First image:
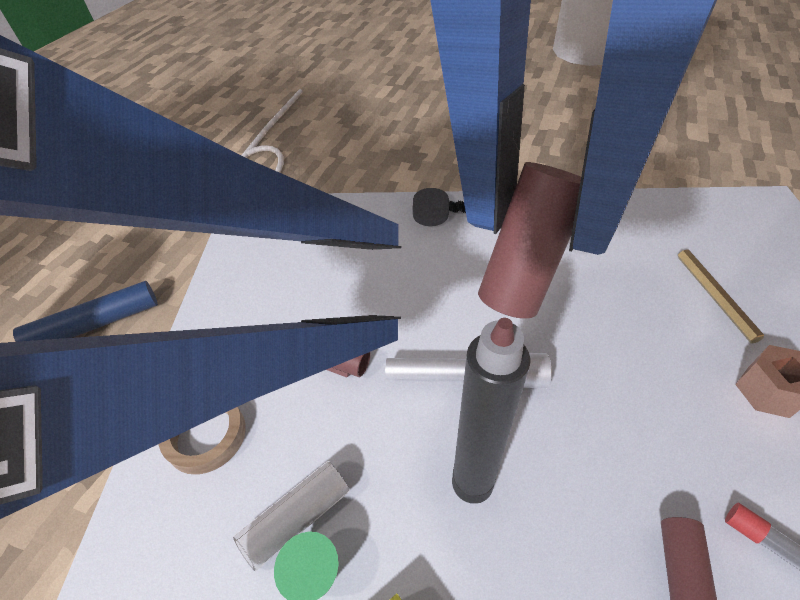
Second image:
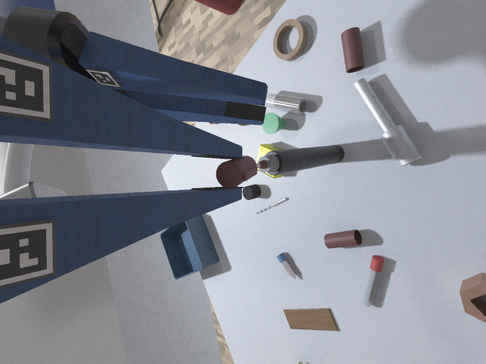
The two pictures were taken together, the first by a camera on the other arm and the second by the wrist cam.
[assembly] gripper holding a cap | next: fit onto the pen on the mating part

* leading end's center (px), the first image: (507, 302)
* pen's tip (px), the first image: (505, 323)
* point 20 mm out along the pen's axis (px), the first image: (515, 274)
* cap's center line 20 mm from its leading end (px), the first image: (535, 232)
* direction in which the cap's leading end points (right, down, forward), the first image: [-0.24, 0.86, 0.44]
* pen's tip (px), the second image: (258, 165)
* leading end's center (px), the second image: (245, 166)
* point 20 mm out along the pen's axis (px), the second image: (238, 168)
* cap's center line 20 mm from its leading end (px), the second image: (236, 171)
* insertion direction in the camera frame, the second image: [0.71, -0.14, 0.69]
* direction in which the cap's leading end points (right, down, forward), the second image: [0.30, -0.19, 0.93]
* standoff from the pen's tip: 11.0 mm
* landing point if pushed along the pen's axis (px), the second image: (256, 165)
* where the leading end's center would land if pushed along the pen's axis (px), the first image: (502, 327)
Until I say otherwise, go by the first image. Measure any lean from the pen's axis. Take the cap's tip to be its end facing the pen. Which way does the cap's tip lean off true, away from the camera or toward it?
Toward
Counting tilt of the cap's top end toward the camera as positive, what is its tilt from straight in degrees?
-26°
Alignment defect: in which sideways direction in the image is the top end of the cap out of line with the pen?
Right
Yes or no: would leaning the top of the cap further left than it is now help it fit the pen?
yes
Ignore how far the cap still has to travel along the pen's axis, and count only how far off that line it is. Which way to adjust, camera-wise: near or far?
Far.
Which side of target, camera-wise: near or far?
Near.
